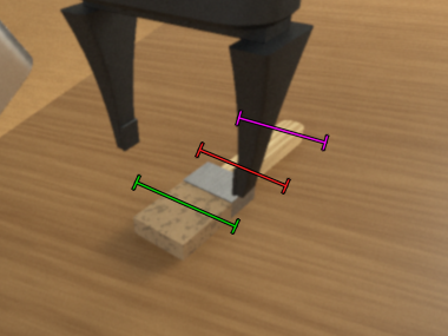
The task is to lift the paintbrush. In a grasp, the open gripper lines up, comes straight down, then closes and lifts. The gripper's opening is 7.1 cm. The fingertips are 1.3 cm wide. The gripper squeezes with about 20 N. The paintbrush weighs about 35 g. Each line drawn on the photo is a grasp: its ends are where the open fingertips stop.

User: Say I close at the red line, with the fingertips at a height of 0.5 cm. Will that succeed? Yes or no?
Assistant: Yes
